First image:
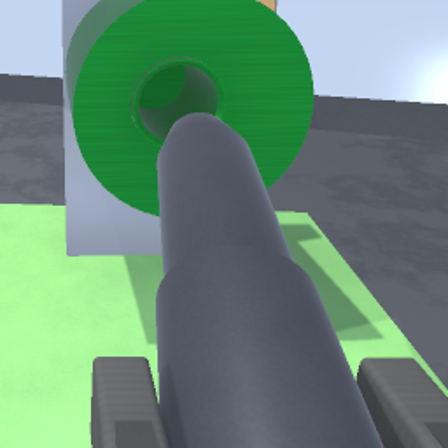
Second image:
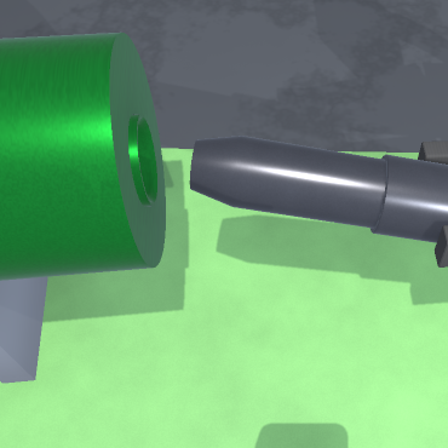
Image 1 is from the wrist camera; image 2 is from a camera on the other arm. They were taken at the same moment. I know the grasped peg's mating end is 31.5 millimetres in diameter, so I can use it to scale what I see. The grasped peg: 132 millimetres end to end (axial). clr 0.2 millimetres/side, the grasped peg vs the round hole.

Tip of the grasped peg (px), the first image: [198, 139]
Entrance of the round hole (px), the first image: [179, 105]
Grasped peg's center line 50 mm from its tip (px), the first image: [216, 220]
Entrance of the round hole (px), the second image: [148, 160]
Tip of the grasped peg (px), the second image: [193, 164]
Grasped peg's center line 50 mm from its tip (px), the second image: [307, 182]
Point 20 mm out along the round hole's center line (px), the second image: [196, 157]
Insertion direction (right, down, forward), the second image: [-0.99, 0.09, -0.09]
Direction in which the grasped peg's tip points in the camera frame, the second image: [-0.98, -0.13, -0.14]
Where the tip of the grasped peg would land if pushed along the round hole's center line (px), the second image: [152, 167]
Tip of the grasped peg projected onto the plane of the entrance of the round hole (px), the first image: [186, 124]
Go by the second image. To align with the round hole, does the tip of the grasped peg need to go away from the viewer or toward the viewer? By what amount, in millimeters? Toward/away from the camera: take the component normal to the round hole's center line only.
Toward, 8 mm
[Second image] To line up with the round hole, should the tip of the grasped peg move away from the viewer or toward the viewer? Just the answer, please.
Toward
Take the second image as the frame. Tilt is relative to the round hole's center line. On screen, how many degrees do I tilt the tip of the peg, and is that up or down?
13°, down
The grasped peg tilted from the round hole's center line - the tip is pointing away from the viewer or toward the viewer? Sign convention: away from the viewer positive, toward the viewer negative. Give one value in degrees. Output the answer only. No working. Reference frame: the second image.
-1
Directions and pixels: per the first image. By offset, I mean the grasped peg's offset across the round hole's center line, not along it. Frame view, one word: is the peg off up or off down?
down
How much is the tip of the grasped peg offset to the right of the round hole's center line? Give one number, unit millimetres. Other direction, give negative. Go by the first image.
3
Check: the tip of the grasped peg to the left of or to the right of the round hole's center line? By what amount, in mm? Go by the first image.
Right, 3 mm
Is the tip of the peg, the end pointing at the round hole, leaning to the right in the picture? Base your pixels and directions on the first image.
Yes
